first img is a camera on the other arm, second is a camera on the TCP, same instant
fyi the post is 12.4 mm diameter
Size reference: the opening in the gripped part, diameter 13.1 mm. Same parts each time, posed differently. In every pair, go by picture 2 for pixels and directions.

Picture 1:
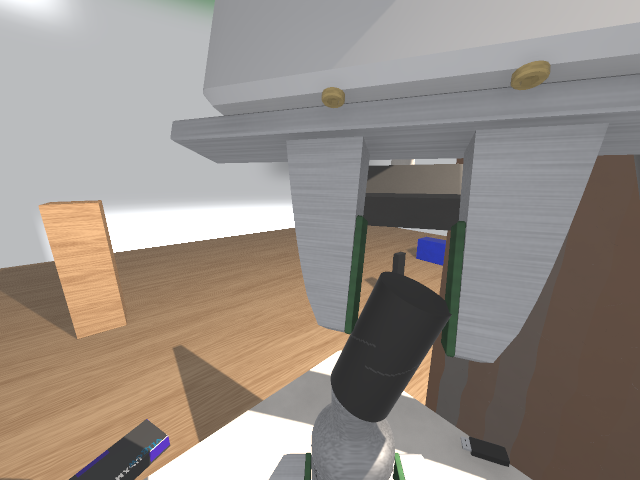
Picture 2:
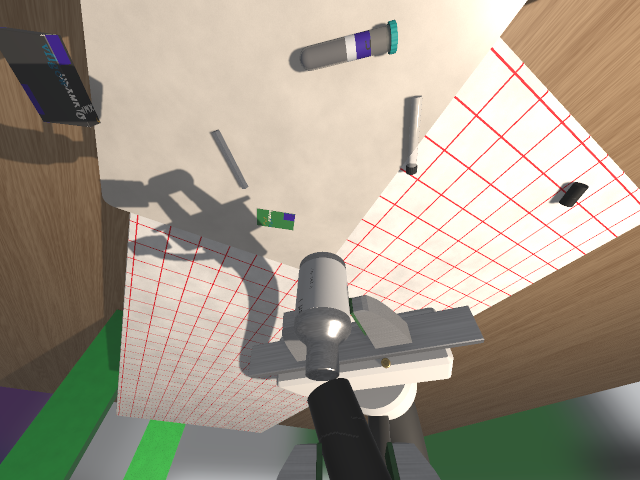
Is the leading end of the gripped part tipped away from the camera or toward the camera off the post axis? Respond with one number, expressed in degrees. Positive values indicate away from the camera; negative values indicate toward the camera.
5

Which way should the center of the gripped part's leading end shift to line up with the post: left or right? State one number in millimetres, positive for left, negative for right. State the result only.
2.1

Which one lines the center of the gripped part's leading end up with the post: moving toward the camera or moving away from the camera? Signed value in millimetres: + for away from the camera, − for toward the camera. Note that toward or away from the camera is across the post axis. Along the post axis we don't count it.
-3.4

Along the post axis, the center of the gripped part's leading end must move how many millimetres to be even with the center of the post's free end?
4.0 mm

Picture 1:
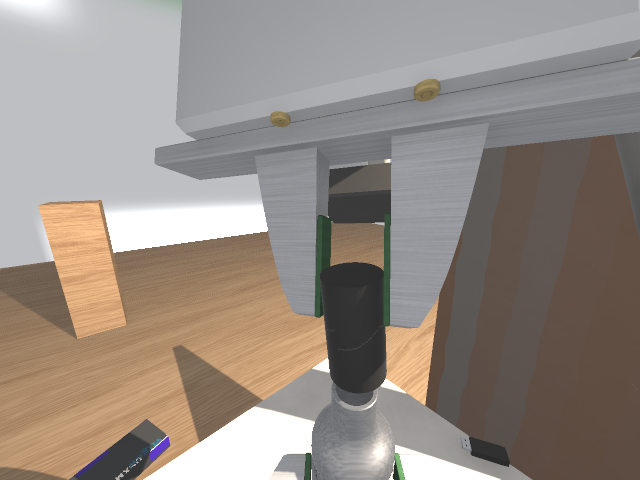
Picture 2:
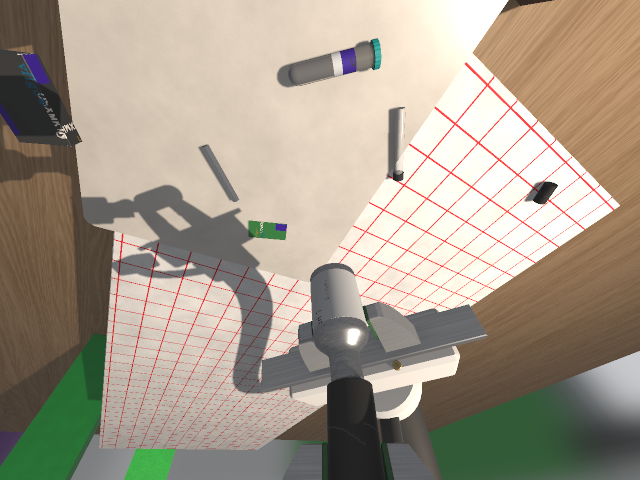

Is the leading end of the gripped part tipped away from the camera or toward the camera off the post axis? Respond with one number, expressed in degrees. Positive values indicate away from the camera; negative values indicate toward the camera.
-1

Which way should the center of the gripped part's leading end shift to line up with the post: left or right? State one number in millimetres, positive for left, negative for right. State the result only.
0.3

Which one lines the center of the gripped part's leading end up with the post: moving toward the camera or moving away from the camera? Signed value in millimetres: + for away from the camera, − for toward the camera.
4.3

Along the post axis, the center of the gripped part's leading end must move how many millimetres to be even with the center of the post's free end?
2.3 mm
